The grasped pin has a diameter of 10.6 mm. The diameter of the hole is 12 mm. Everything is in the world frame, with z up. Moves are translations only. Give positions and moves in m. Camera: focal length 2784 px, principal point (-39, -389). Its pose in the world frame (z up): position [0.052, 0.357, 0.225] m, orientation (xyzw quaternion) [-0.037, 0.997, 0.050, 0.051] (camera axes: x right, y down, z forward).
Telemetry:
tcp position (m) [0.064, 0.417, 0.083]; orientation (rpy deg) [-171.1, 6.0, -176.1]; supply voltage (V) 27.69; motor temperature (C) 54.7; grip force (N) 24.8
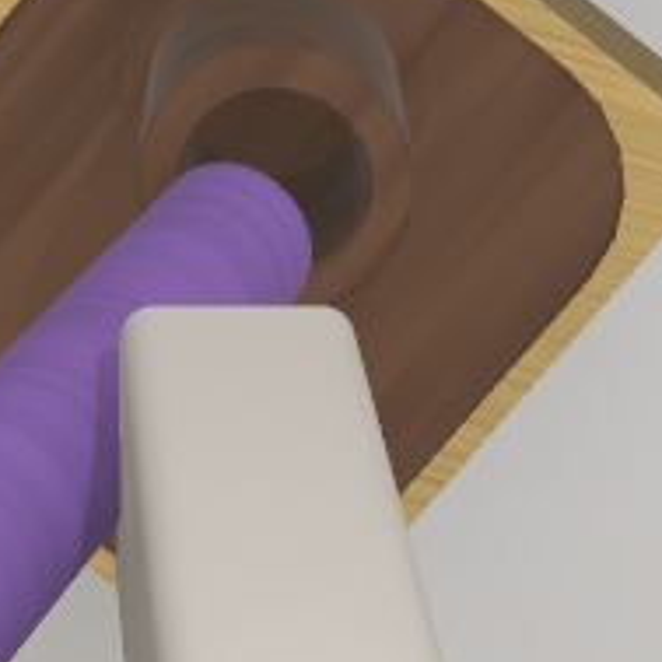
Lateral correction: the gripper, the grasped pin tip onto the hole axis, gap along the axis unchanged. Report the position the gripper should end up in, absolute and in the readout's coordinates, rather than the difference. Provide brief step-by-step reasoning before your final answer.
Now at [0.064, 0.417, 0.083]
Move by [-0.002, -0.003, 0.000]
x: 0.064 - 0.002 = 0.062
y: 0.417 - 0.003 = 0.414
z: 0.083 + 0.000 = 0.083
Final answer: [0.062, 0.414, 0.083]
